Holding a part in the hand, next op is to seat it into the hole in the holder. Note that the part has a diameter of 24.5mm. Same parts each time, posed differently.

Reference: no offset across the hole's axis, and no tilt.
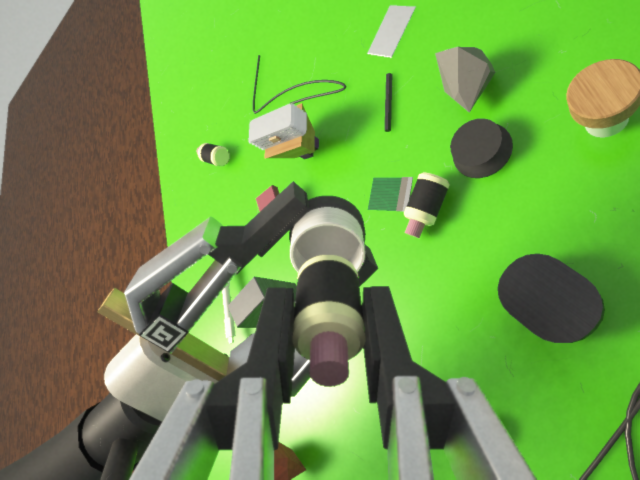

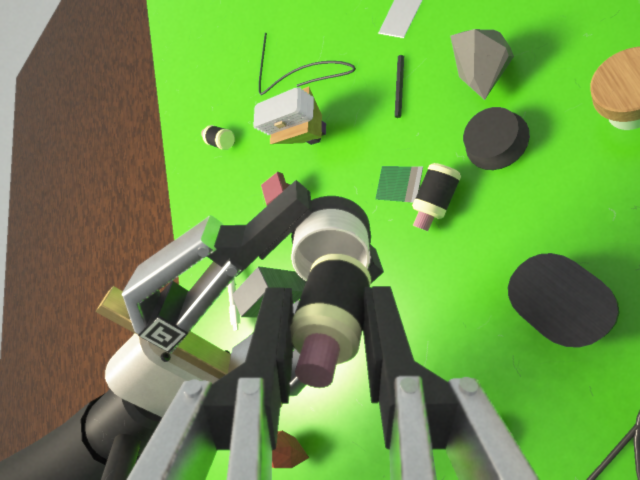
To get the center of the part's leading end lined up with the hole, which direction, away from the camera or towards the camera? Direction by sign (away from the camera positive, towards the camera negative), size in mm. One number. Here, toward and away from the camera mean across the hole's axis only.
-0.9
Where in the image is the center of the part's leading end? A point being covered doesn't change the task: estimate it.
(341, 274)
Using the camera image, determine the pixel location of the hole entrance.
(330, 259)

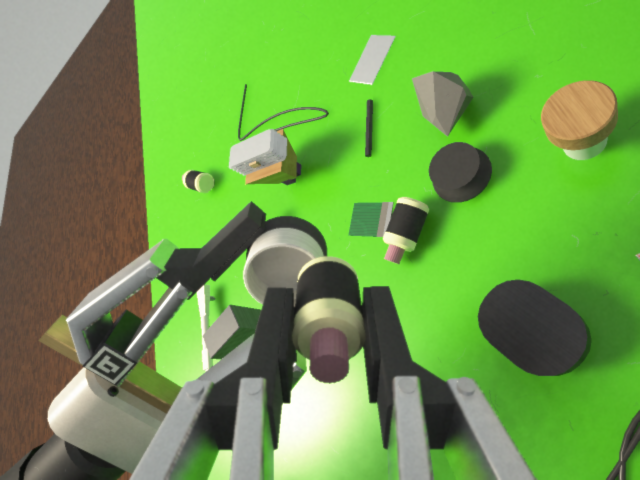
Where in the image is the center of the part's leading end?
(327, 279)
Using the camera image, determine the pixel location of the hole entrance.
(283, 279)

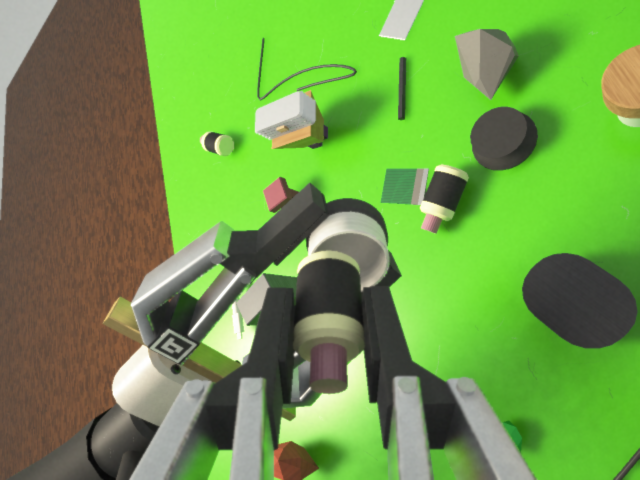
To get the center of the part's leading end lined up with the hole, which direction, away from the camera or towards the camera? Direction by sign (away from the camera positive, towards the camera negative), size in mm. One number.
1.2
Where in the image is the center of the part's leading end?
(328, 267)
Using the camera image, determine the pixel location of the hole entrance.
(348, 264)

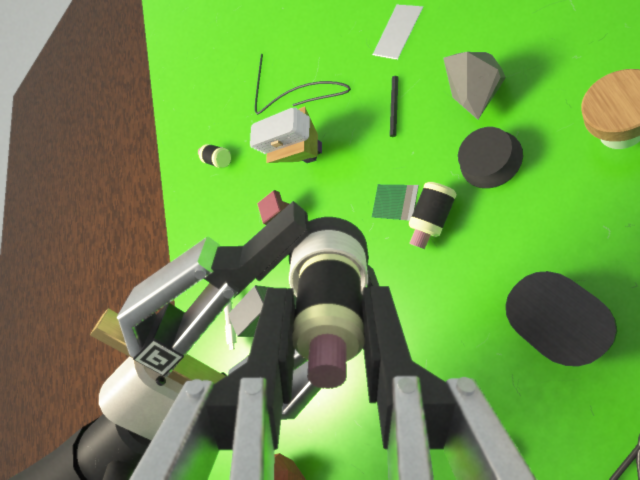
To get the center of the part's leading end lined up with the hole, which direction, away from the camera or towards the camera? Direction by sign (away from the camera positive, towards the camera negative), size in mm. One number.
5.5
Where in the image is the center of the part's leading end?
(330, 274)
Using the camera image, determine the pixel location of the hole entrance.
(328, 281)
